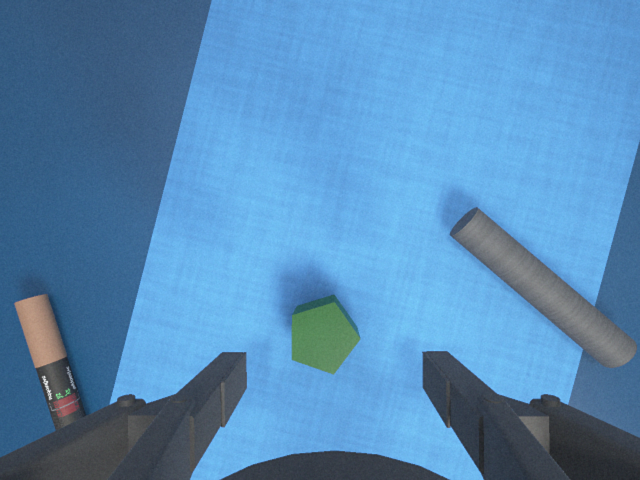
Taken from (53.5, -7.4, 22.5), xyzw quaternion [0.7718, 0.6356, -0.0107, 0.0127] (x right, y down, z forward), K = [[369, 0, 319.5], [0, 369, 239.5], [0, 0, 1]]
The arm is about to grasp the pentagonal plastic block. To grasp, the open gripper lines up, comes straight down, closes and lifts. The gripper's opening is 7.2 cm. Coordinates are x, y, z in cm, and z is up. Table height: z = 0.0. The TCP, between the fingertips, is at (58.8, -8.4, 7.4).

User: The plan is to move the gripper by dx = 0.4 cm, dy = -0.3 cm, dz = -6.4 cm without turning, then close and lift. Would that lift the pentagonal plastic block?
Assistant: Yes

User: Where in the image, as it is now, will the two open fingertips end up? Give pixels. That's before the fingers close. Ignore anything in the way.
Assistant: (268, 338) and (391, 337)
